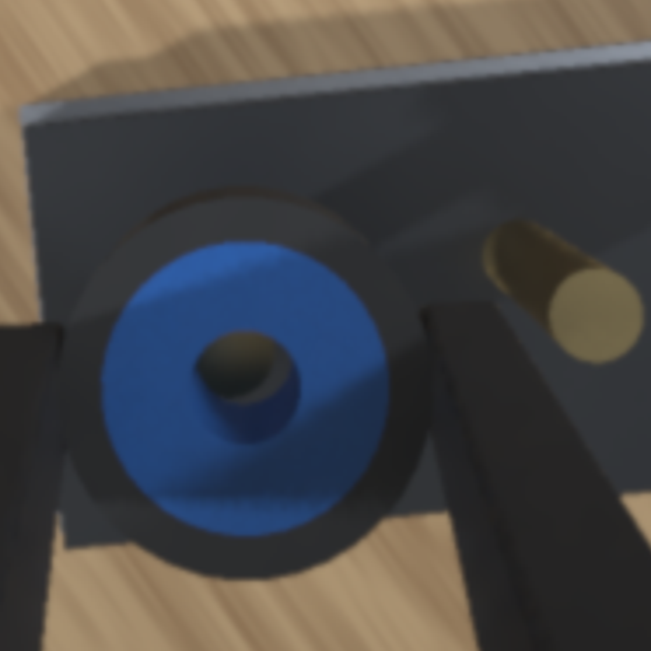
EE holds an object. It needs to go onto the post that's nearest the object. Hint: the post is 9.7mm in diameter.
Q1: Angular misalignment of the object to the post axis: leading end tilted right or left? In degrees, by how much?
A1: 0°

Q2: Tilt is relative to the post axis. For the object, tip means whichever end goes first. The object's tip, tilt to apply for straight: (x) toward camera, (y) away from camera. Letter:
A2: x

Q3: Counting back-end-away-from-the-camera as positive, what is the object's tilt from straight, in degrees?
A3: -3 degrees

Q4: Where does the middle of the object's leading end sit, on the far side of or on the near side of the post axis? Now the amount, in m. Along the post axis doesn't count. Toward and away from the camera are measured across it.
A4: 0.0006 m to the near side

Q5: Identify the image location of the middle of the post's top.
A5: [228, 352]

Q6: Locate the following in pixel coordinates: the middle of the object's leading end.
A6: [243, 352]

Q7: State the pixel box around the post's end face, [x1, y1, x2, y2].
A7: [182, 305, 274, 398]

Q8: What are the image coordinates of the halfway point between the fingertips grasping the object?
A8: [243, 345]

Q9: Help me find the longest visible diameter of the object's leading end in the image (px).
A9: 340

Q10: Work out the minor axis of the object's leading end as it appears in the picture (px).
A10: 330

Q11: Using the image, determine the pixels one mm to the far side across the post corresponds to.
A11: 9.6

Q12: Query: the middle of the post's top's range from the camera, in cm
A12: 11.0 cm

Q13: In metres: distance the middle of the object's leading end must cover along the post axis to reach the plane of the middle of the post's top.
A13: 0.0022 m

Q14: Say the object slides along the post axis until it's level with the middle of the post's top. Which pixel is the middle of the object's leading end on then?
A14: [243, 346]
